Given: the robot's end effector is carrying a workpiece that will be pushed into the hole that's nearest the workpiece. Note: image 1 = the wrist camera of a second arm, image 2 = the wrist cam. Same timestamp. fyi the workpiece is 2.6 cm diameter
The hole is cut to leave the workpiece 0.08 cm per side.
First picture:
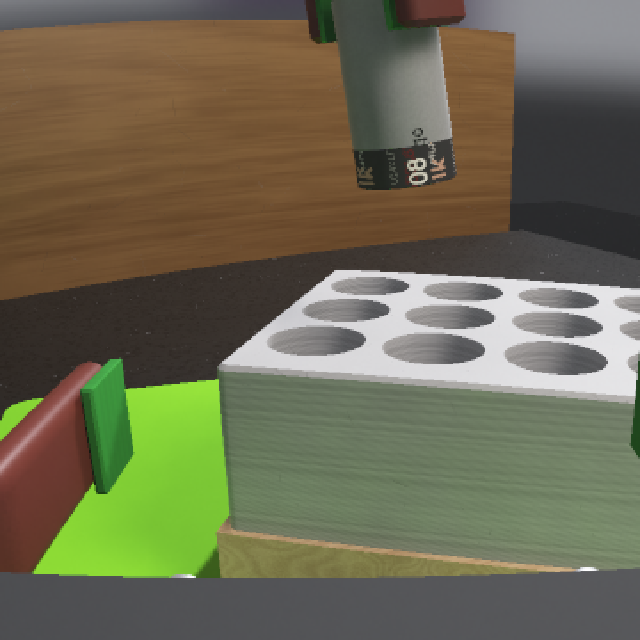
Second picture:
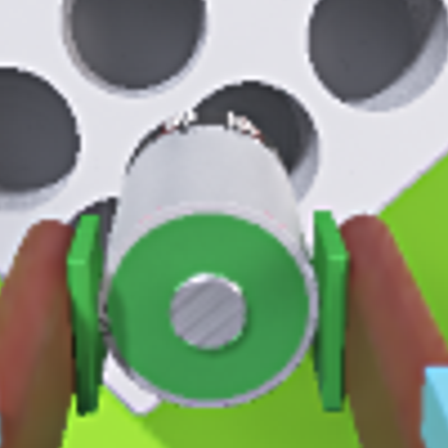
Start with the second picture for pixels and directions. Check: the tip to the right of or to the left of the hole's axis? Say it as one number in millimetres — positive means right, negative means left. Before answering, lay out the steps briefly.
Tip at (206, 192), hole at (249, 154)
Gap along the axis ≈ 43.7 mm
Pushed straight in, it lands at (194, 160)
Its miss has a component of 54.8 px left
Scale that way ≈ 5.19 px/mm
Offset = 54.8 / 5.19 = 10.6 mm
Final answer: -10.6

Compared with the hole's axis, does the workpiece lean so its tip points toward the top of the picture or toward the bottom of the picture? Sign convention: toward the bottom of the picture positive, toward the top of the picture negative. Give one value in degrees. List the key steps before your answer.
Tip at (206, 192)
50 mm back along its center line: (208, 309)
If it were straight, that would be at (228, 253)
The difference has a component of 57.2 px toward the bottom of the picture
At about 8.47 px/mm, that's 57.2 / 8.47 = 6.8 mm
Its back end leans asin(6.8 / 50) = 8° that way, so its tip points toward the top of the picture
Final answer: -8

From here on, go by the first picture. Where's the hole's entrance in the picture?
(433, 347)

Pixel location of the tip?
(407, 181)

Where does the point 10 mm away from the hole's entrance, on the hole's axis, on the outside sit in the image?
(434, 311)

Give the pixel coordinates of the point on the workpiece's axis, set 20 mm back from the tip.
(397, 106)

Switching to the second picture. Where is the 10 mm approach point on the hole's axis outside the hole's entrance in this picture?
(254, 160)

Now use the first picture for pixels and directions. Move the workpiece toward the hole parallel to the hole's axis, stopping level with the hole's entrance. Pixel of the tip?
(405, 339)
